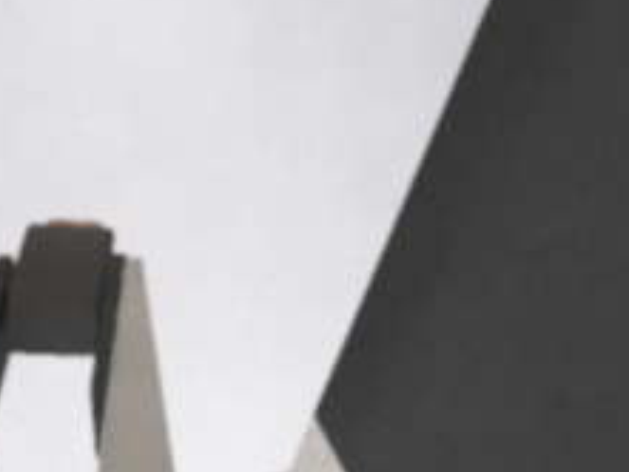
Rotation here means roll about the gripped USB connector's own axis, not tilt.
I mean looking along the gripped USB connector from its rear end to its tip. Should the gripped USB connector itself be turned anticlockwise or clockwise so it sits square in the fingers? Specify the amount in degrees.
Anticlockwise, 5°

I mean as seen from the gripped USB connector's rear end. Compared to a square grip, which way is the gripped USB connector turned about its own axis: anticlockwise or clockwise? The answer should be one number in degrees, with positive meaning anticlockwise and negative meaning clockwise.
-5

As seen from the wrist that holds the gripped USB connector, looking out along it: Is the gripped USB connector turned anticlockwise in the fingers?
No
